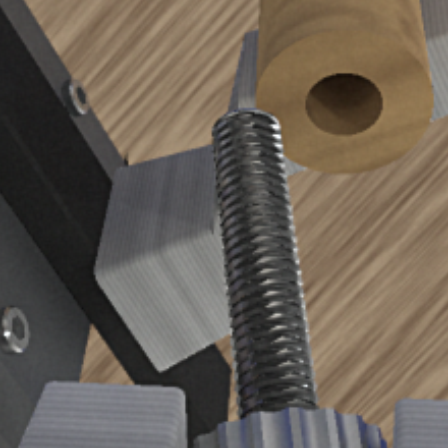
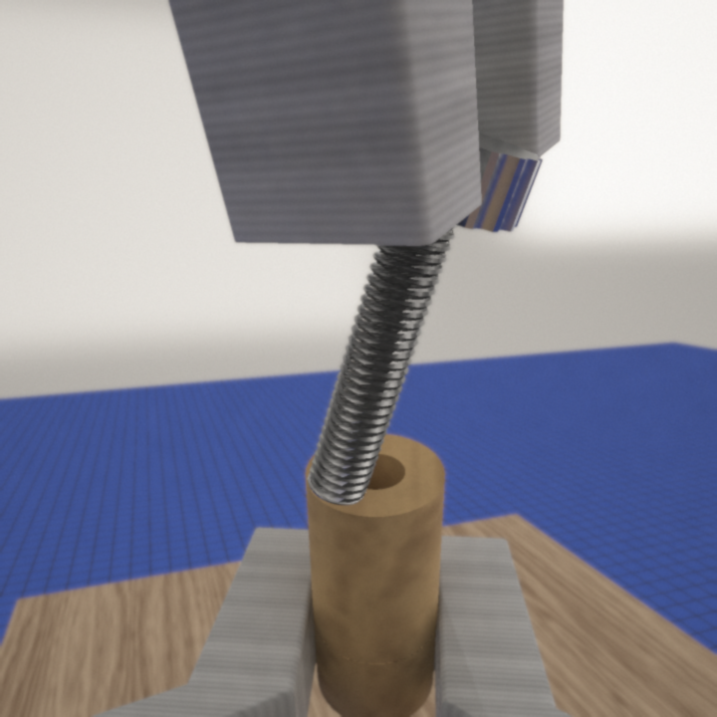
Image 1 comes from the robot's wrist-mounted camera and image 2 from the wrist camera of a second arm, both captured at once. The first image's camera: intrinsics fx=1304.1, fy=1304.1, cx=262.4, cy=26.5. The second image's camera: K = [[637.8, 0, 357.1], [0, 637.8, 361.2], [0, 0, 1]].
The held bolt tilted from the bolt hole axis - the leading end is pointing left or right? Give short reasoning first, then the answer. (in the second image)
Leading end at (336, 486)
20 mm back along its center line: (395, 302)
If it were straight, that would be at (329, 293)
The difference has a component of 65.4 px right
At about 11.86 px/mm, that's 65.4 / 11.86 = 5.5 mm
Its tail end leans asin(5.5 / 20) = 16° that way, so its leading end points left
Answer: left
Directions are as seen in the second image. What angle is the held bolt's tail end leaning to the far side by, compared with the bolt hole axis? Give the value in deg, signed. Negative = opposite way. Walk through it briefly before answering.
If it were straight, the held bolt would be seen about 53° from end-on
It's seen about 53° from end-on
Its tail end leans 53 - 53 = 0°
Answer: 0
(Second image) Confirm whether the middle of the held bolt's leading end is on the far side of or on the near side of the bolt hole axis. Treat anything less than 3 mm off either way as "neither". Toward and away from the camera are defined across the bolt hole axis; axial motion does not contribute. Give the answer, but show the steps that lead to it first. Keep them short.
The second image: leading end at (336, 486), bolt hole at (375, 470)
The first image: leading end at (245, 128), bolt hole at (344, 104)
Let g be the gap along the axis, d the offset away from the second image's camera, and s the offset to the right in the second image
s ≈ -4.1 mm
In the second image it looks -1.5 mm out along the axis: 0.81 g + 0.58 d + 0.02 s = -1.5
In the first image it looks -8.4 mm across the axis (right is positive): 0.91 d + 0.42 s = -8.4
Solving: g = 3.5 mm, d = -7.3 mm
Answer: near side
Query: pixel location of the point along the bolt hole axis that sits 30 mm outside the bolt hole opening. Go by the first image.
(357, 368)
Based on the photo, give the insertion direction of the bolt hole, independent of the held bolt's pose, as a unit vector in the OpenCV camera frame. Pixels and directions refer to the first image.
[0.02, -0.54, 0.84]
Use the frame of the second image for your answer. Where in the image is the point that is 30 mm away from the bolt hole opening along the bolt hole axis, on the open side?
(374, 197)
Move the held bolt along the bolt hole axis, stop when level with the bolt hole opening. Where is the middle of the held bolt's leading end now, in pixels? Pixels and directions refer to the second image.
(337, 515)
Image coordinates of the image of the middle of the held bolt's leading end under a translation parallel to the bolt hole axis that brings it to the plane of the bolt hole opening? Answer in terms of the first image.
(247, 103)
